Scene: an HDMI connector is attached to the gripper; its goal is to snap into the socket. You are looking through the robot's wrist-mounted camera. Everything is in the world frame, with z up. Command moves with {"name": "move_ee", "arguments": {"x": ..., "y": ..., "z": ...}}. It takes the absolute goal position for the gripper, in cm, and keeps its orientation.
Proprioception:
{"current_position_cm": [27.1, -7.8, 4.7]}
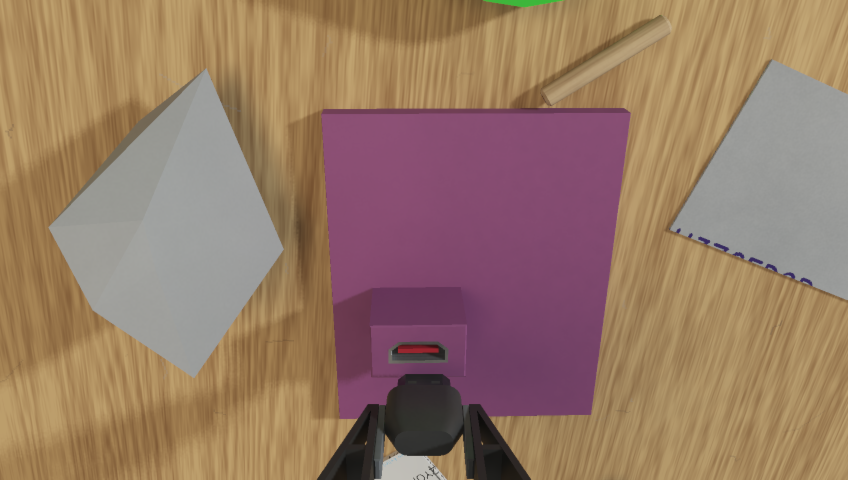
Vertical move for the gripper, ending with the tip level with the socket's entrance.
{"name": "move_ee", "arguments": {"x": 27.1, "y": -7.8, "z": 4.1}}
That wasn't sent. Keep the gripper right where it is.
{"name": "move_ee", "arguments": {"x": 27.1, "y": -7.8, "z": 4.7}}
